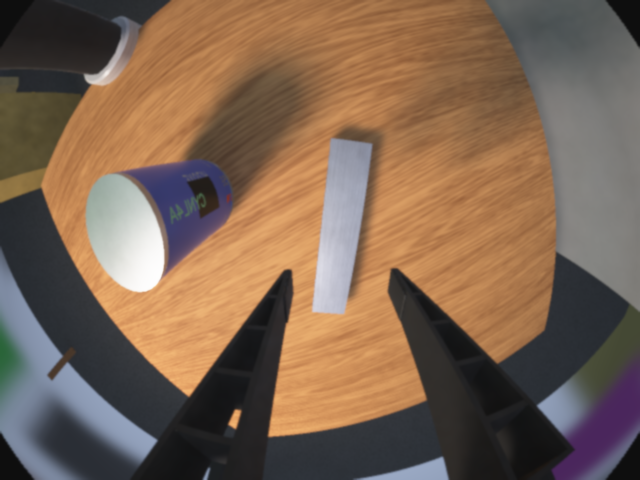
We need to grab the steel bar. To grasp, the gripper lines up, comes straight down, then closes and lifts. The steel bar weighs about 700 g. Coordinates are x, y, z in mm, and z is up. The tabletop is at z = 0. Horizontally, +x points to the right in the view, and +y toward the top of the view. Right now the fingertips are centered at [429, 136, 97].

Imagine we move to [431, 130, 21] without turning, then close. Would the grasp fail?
Yes.
